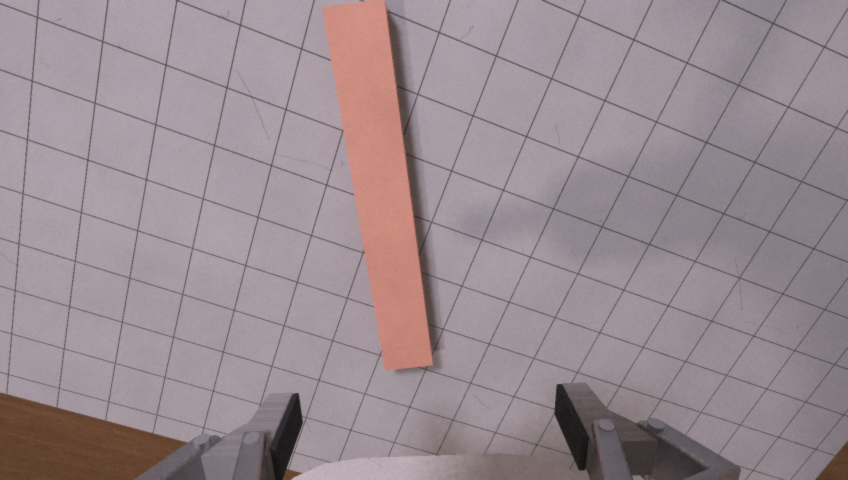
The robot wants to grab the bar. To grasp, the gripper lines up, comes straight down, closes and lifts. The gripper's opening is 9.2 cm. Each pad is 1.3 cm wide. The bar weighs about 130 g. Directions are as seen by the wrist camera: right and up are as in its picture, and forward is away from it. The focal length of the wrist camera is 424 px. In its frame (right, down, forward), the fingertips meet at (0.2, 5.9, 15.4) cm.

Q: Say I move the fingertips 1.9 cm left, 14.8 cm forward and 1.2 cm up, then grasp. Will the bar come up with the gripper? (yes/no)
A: yes

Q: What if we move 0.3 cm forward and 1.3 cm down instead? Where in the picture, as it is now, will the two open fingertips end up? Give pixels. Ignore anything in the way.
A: (303, 438) and (552, 429)

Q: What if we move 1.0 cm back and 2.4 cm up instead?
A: (292, 347) and (564, 337)

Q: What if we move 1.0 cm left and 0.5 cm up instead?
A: (272, 392) and (526, 384)

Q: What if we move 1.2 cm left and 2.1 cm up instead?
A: (269, 350) and (522, 341)

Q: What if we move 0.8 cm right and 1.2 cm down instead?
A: (323, 440) and (577, 431)

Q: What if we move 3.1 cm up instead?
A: (301, 322) and (554, 314)

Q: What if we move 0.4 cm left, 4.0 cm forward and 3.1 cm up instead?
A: (318, 305) and (520, 298)

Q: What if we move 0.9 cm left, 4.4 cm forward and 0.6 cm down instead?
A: (308, 382) and (506, 376)
